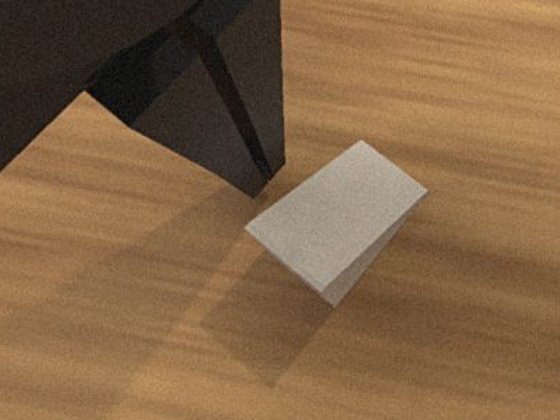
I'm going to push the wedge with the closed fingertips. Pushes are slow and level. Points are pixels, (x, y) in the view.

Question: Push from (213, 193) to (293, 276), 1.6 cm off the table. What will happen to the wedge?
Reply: It slides, and turns counterclockwise by about 40° (seen from above).
